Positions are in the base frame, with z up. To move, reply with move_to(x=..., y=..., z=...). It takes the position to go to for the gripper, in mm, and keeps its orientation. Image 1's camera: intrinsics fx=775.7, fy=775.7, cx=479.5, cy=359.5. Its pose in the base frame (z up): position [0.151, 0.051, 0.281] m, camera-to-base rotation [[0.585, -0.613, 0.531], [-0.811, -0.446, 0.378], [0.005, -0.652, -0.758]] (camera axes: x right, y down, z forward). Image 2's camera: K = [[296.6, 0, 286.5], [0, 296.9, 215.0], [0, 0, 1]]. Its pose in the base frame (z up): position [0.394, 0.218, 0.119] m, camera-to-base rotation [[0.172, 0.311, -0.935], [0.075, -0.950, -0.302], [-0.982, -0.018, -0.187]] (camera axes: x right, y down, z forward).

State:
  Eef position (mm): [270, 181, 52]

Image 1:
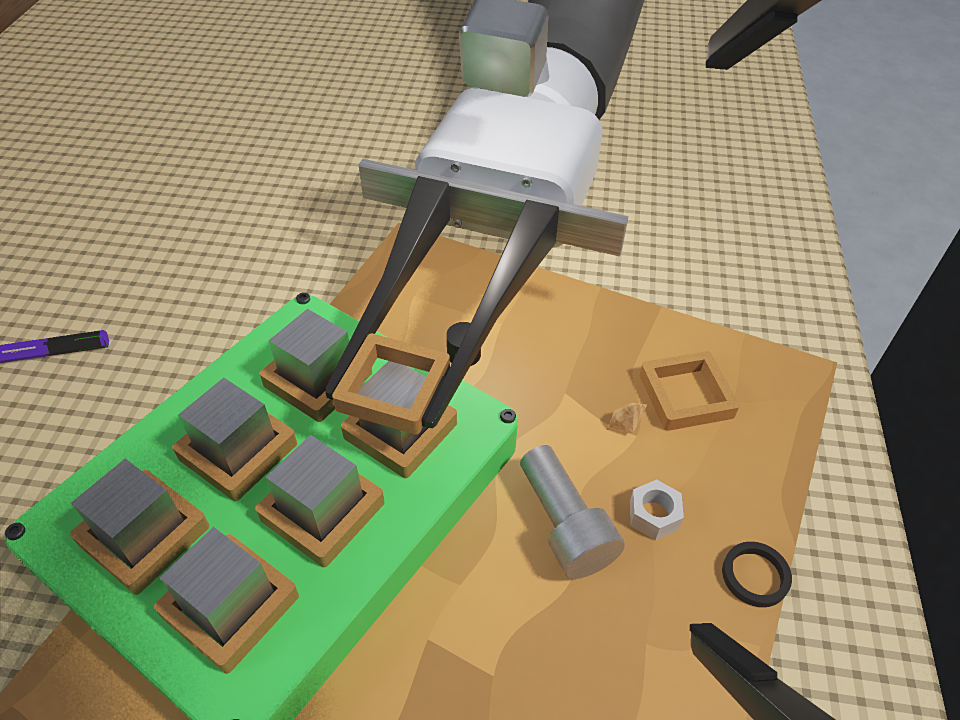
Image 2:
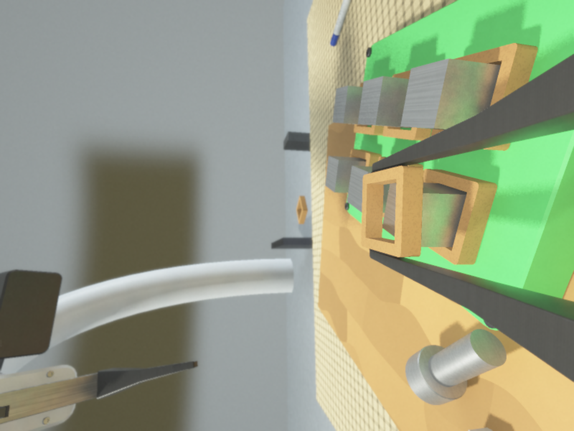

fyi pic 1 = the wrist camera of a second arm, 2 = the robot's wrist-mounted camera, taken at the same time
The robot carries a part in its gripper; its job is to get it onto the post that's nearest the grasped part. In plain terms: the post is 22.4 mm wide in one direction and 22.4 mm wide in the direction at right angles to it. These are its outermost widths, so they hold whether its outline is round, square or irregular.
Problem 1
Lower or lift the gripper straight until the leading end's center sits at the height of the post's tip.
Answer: move_to(x=270, y=181, z=52)

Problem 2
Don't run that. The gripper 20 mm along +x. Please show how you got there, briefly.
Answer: Now at [270, 181, 52]
Move by [20, 0, 0]
x: 270 + 20 = 290
y: 181 + 0 = 181
z: 52 + 0 = 52
So: move_to(x=290, y=181, z=52)
